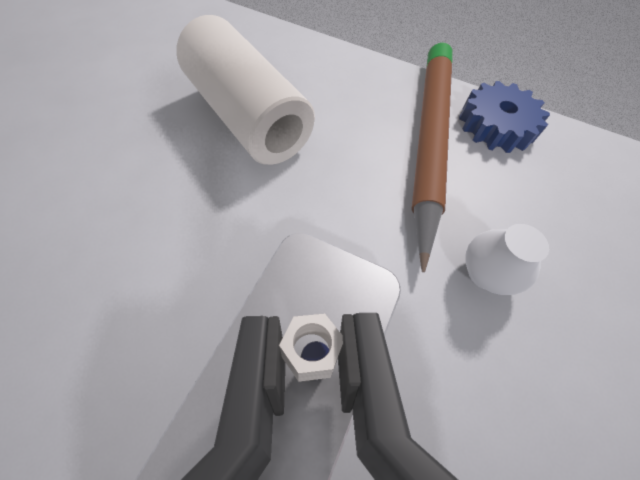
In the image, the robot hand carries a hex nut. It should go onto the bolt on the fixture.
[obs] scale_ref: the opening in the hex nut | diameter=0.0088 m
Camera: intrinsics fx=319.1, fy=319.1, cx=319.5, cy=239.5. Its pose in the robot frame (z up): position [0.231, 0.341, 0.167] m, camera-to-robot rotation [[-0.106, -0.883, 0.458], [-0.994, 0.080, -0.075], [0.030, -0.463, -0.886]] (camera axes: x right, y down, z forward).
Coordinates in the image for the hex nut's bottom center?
(311,352)
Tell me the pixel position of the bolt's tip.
(316,356)
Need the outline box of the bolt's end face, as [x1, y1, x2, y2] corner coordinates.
[300, 341, 331, 373]
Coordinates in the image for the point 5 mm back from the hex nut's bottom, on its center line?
(312,344)
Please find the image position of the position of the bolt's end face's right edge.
(331,356)
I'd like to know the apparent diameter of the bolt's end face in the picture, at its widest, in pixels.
32
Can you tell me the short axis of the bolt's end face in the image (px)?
31
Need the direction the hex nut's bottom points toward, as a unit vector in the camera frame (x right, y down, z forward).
[-0.06, 0.62, 0.78]
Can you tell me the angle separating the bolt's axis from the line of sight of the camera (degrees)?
8
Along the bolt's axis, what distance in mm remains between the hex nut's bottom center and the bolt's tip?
Hard to tell when looking along the axis: probably 0 to 10 mm. A side view would settle it.
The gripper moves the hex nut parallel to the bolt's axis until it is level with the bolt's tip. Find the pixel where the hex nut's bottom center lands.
(311,354)
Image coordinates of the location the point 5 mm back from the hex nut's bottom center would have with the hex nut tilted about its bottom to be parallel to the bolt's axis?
(311,348)
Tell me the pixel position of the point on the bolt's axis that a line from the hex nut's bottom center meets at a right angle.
(316,354)
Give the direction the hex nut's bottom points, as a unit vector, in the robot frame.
[-0.18, 0.05, -0.98]
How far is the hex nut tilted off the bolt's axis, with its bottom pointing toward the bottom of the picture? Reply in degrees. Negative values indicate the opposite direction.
11
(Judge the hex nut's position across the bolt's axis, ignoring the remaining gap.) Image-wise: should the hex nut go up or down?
Down
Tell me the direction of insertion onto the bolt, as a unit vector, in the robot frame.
[0.00, 0.00, -1.00]
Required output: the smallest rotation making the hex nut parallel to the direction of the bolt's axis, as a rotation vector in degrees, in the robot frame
[-3, -10, 0]
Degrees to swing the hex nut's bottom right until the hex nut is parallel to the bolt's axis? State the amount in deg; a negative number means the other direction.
2
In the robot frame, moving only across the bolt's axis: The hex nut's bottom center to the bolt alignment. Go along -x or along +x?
-x
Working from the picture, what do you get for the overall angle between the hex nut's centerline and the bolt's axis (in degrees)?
11
